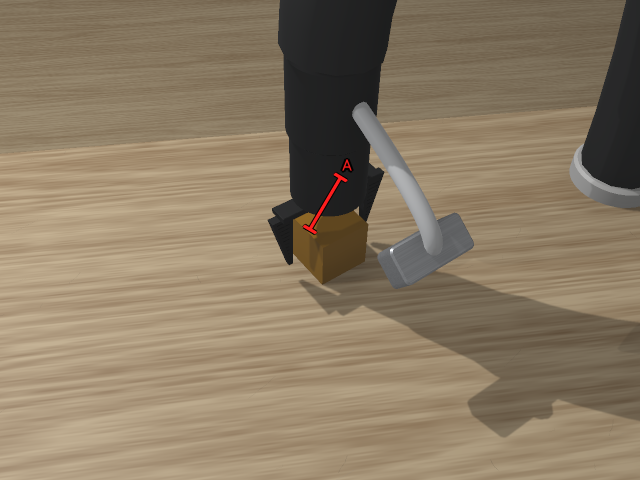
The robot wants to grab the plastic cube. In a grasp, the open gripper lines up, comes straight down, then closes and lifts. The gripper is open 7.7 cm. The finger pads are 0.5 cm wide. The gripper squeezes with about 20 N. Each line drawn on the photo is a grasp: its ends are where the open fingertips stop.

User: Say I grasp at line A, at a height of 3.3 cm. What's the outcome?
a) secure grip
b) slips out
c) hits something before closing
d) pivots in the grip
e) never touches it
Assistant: c
